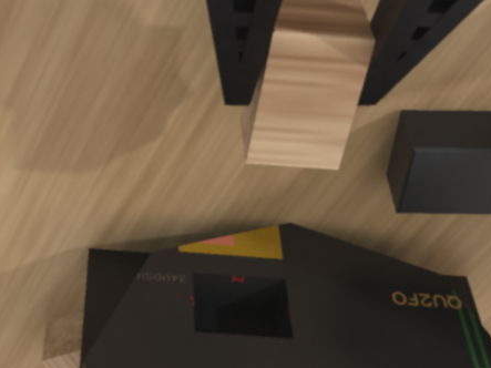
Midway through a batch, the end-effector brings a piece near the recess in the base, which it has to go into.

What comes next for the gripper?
It's lined up and straight, so guide it straight in.
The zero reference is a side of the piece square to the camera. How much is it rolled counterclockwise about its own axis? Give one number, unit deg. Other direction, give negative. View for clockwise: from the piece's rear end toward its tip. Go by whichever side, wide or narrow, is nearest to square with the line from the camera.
+15
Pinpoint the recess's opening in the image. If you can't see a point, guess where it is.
(241, 304)
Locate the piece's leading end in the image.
(287, 145)
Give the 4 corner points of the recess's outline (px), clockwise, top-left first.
(192, 272), (285, 279), (293, 339), (194, 331)
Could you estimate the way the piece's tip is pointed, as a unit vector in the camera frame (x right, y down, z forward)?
[-0.08, 0.74, 0.67]
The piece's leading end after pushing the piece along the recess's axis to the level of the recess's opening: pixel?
(247, 308)
